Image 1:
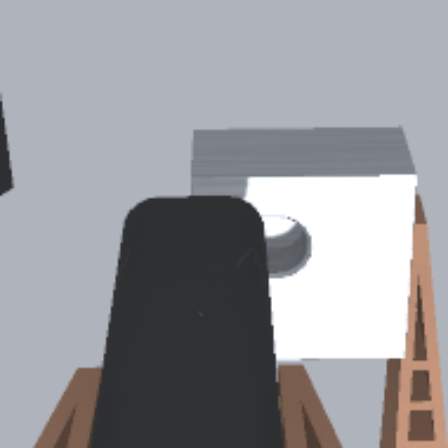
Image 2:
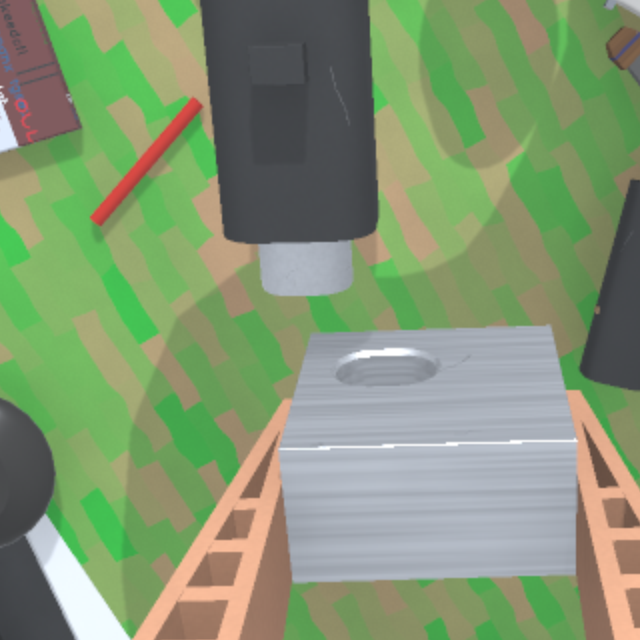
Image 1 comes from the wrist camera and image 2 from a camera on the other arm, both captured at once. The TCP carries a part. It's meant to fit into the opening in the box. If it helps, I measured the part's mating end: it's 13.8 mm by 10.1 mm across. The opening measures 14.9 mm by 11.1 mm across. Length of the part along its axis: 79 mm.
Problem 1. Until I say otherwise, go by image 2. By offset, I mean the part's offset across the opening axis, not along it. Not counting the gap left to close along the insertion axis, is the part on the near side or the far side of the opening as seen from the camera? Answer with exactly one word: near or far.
far

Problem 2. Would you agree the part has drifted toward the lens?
No

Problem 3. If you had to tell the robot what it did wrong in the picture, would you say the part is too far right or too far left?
I'd say it's too far left.

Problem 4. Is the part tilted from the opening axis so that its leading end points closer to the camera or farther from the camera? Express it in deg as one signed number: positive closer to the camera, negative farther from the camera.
2

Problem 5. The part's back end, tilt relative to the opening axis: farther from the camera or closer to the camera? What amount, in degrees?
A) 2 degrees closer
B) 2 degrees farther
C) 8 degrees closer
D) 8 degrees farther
B

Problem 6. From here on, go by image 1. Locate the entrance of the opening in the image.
(265, 247)

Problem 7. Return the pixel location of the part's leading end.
(195, 227)

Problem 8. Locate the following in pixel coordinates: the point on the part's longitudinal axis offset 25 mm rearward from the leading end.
(192, 299)

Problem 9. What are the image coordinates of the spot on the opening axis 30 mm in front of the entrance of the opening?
(270, 341)

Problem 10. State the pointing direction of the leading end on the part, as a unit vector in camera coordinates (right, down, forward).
[0.00, -0.45, 0.89]

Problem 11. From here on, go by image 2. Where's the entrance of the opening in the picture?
(386, 367)

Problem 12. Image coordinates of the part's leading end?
(307, 285)

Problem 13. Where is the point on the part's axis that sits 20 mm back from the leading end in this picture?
(298, 155)

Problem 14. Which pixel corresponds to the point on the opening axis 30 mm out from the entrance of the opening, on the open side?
(373, 168)

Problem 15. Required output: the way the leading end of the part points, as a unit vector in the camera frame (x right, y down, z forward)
[0.03, 0.94, 0.35]

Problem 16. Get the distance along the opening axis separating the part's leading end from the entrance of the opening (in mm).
10

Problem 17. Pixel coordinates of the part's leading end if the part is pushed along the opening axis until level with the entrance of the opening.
(313, 343)

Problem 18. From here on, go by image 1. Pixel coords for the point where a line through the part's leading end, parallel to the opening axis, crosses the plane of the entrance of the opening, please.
(196, 200)
